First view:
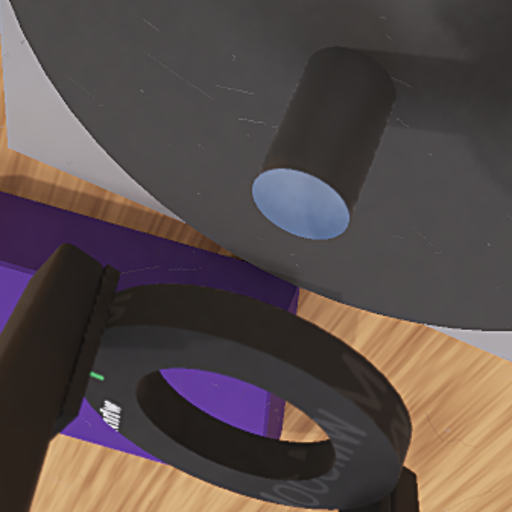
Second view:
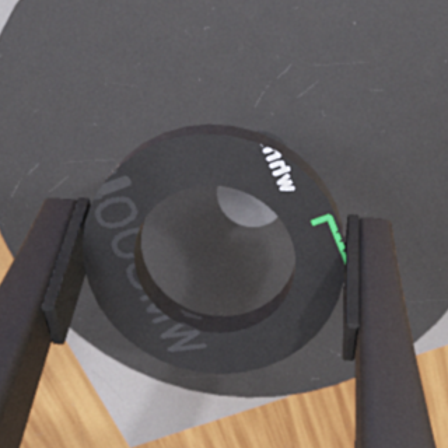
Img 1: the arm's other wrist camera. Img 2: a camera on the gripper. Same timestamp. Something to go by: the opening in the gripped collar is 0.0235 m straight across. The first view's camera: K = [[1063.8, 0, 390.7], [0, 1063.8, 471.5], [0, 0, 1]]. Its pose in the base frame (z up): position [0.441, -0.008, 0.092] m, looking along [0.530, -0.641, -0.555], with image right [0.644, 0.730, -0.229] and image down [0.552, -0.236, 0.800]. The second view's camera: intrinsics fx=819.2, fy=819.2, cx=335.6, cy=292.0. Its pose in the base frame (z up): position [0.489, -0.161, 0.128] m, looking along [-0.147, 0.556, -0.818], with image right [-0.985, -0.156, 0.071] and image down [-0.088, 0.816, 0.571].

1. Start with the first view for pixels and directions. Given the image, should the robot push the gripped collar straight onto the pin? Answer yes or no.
Yes. It's lined up and straight, so slide it straight on.
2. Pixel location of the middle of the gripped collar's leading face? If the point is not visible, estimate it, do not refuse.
[252, 388]
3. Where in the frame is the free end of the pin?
[300, 205]
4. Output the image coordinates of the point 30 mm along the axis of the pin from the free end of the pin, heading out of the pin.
[215, 412]
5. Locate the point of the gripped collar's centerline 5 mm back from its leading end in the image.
[237, 425]
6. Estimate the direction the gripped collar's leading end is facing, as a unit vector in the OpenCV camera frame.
[0.28, -0.86, 0.42]
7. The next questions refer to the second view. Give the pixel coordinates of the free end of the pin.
[251, 194]
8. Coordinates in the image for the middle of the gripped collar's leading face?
[219, 247]
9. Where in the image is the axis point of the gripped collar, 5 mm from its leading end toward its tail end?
[215, 261]
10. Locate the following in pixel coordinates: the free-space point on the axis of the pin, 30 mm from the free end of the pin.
[235, 262]
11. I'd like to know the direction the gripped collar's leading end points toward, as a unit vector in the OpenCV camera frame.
[-0.02, -0.44, 0.90]
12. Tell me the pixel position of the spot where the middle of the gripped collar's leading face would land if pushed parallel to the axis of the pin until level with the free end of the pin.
[235, 193]
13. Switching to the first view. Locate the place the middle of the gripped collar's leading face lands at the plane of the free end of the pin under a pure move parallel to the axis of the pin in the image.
[319, 220]
